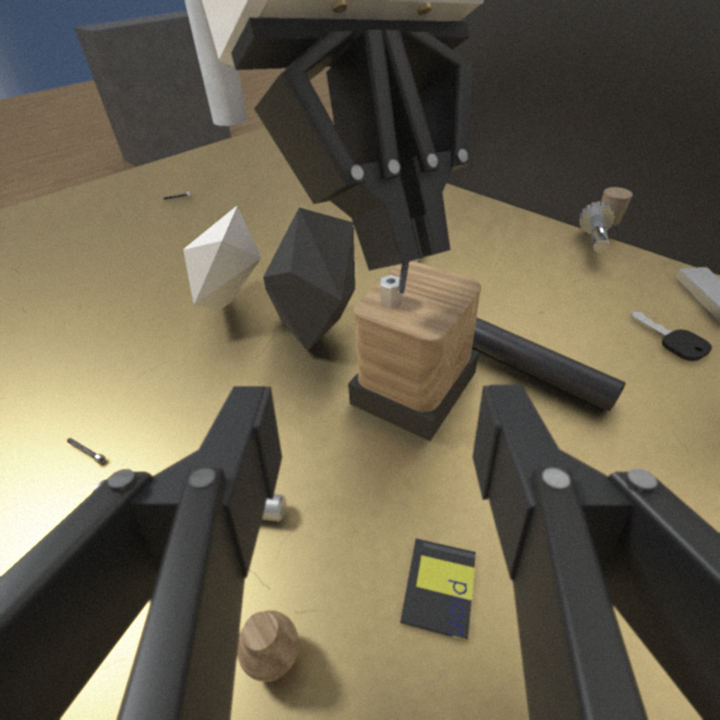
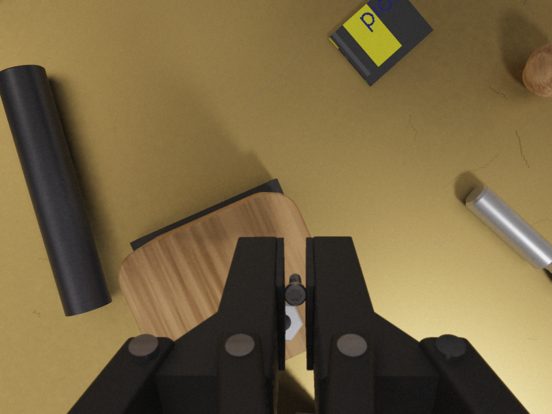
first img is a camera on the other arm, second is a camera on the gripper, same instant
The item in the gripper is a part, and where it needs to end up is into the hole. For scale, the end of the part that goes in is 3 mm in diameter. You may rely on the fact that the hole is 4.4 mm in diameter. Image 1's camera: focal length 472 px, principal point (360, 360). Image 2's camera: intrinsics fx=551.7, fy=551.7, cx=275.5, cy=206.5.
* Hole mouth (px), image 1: (391, 280)
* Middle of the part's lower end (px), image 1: (400, 292)
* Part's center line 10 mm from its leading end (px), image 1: (404, 271)
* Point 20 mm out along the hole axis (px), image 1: (391, 239)
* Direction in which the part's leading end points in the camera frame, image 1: [-0.07, 0.75, 0.65]
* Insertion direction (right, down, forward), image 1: [0.04, 0.73, 0.68]
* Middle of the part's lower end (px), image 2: (295, 279)
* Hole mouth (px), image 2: (282, 322)
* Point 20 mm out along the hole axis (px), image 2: (291, 344)
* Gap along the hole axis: 1.3 mm
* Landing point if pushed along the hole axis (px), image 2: (294, 278)
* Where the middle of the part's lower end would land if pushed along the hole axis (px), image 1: (400, 295)
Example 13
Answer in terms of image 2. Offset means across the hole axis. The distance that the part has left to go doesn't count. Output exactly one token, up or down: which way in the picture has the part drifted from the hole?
up
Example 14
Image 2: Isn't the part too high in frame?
Yes
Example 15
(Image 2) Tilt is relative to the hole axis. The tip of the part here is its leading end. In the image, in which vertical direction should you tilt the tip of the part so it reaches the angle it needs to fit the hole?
Up
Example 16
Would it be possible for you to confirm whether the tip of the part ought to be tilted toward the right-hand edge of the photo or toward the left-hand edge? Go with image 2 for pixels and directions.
It ought to be tilted toward the left-hand edge.
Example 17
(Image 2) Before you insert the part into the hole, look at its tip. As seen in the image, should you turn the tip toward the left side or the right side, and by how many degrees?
The left side, 7 degrees
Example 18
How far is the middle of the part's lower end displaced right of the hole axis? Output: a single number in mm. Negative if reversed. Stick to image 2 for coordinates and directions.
+3.0
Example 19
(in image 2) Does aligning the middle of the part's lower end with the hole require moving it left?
Yes
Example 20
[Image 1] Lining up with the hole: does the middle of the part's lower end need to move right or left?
Left
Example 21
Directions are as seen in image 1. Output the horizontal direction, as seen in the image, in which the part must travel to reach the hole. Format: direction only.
left
